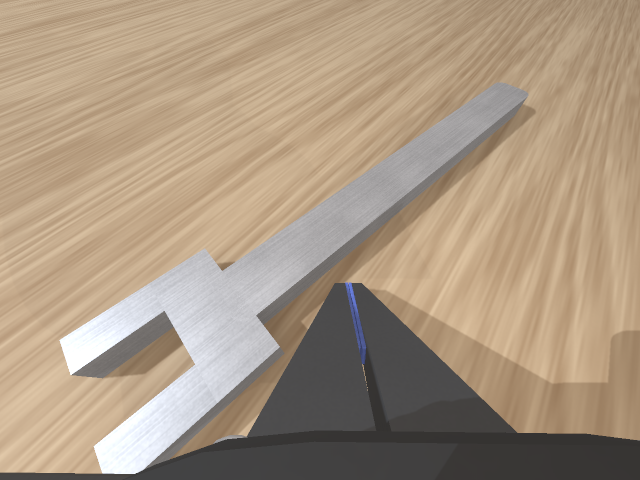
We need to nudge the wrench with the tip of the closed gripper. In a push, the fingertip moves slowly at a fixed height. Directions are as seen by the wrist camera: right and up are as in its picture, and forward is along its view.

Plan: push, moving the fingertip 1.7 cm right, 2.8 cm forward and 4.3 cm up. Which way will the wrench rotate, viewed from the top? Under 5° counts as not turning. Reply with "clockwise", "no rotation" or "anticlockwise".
no rotation
